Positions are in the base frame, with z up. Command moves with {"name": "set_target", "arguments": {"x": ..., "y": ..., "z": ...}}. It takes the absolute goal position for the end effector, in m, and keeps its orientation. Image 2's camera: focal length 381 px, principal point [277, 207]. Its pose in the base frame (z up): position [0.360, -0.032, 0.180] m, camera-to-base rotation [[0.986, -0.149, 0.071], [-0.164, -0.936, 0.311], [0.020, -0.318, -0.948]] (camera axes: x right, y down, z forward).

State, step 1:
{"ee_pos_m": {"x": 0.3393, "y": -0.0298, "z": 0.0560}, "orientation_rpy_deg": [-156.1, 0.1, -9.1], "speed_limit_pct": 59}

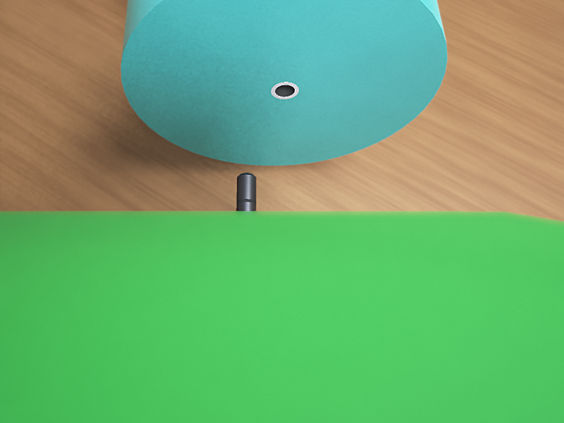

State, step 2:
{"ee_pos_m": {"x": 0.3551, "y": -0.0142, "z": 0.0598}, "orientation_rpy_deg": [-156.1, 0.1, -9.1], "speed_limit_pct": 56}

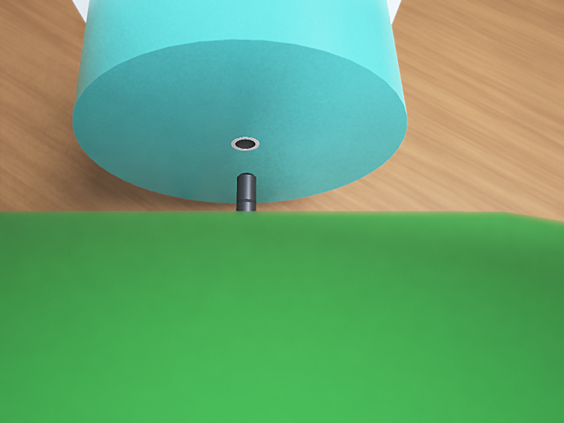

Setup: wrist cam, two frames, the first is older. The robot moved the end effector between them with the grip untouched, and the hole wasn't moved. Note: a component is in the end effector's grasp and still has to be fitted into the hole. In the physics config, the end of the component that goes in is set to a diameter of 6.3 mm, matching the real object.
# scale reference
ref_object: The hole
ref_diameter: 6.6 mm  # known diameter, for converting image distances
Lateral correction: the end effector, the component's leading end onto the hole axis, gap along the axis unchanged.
{"name": "set_target", "arguments": {"x": 0.3550, "y": -0.0142, "z": 0.0630}}
